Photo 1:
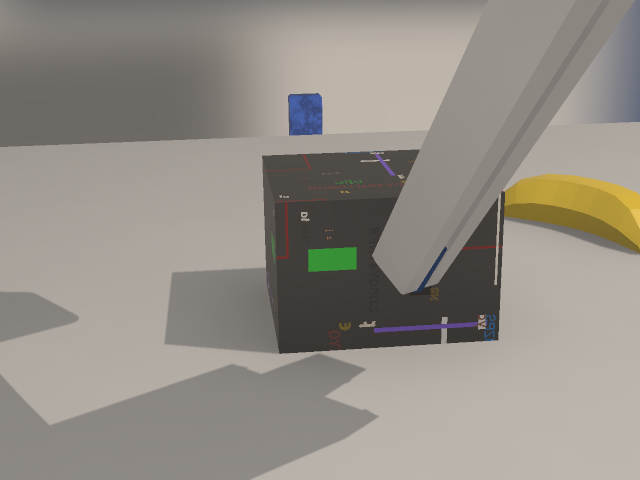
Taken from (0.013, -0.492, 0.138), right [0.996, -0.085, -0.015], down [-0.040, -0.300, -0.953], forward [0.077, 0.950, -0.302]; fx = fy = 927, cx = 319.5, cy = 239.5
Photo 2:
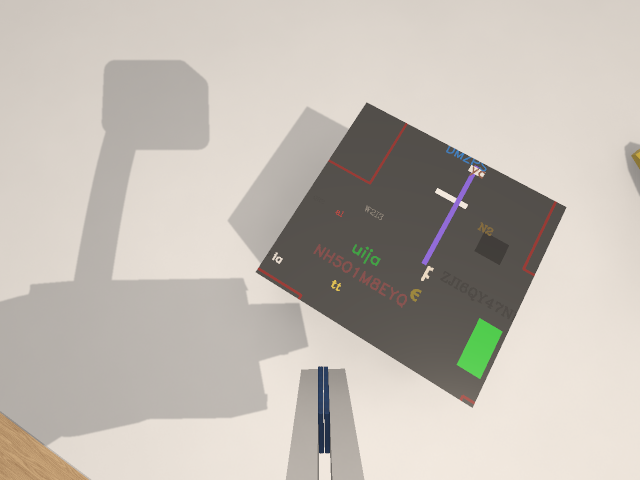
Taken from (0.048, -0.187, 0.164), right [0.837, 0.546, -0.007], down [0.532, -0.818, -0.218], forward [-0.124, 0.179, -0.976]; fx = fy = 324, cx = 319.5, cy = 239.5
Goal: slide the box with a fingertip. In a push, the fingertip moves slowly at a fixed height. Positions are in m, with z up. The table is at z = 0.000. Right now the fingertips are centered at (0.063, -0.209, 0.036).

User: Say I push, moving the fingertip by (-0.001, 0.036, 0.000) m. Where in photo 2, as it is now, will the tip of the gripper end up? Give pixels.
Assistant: (372, 300)

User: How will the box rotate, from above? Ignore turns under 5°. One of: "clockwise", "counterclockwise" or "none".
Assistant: none
